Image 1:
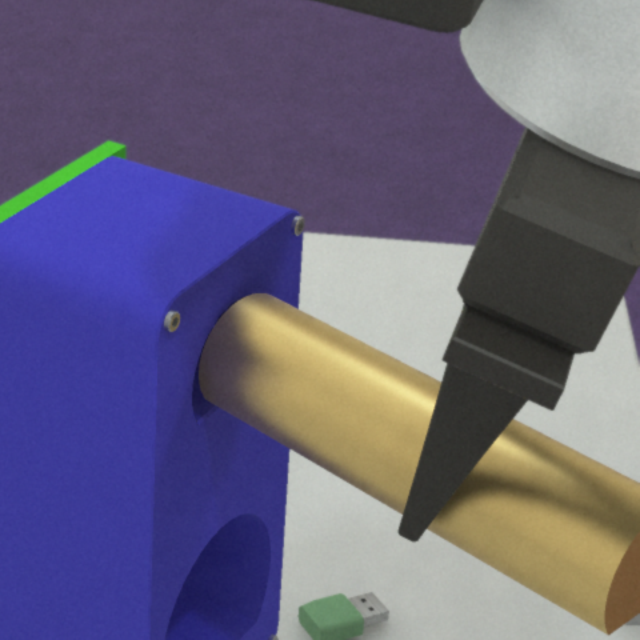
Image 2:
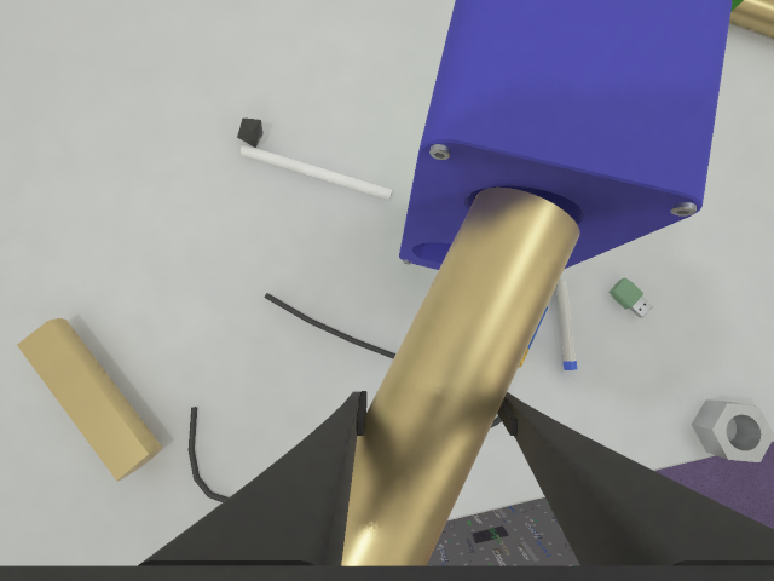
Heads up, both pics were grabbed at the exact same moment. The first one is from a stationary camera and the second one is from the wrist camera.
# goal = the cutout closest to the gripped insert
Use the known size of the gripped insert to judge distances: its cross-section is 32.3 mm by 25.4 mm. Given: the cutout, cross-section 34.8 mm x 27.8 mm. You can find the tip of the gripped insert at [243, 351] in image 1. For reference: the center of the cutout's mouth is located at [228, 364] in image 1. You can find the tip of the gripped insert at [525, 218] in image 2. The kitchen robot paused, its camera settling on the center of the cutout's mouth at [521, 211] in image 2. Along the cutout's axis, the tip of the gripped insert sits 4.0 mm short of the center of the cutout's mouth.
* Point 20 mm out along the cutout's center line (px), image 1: [297, 388]
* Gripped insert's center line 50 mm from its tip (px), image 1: [395, 434]
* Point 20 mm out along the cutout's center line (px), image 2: [508, 272]
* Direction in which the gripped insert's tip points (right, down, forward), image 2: [0.46, -0.88, 0.12]
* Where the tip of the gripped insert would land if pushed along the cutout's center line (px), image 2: [527, 205]
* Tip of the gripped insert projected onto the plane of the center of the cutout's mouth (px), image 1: [230, 346]
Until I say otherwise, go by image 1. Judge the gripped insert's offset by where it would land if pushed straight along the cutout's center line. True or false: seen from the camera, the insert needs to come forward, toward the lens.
False
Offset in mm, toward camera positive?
2.9 mm
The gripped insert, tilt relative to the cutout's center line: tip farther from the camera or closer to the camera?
Farther
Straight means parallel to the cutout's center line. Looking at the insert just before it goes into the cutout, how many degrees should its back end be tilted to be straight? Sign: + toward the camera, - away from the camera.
-11.5°
